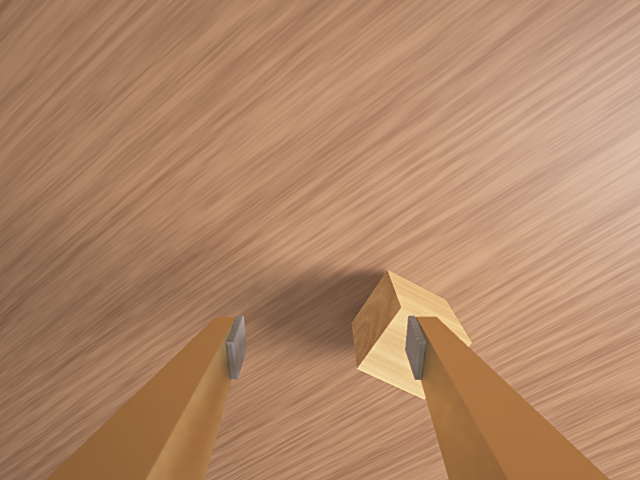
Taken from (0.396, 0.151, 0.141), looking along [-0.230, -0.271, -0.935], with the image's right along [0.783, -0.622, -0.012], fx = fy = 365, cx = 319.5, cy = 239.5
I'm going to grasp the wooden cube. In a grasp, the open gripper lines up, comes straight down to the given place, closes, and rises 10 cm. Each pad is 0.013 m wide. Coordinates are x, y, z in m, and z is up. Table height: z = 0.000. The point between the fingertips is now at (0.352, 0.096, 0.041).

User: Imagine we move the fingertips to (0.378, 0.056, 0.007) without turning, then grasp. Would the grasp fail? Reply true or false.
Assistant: true

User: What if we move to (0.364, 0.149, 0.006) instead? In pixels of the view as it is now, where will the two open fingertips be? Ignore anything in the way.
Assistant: (190, 163) and (331, 162)

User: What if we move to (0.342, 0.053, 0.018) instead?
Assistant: (306, 379) and (430, 379)

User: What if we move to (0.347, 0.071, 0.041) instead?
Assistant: (284, 388) and (434, 388)
